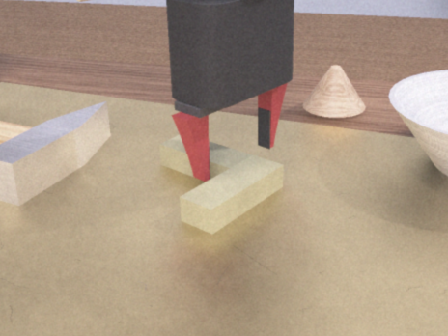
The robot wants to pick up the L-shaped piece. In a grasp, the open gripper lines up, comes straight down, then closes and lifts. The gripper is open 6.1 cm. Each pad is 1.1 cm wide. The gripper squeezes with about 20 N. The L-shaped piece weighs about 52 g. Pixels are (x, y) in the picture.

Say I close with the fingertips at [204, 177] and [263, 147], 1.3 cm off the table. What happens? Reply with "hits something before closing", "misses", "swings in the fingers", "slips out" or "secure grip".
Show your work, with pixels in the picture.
Way in: clear.
The fingers overlap it by 0.4 cm from their tips.
Width at the pads: 2.5 cm
Once gripped, the pads press on it head-on.
Weight: about 52 g
Center of mass: [219, 175], 1.3 cm horizontally from the middle of where it's gripped
The pads can hold that.
Answer: secure grip
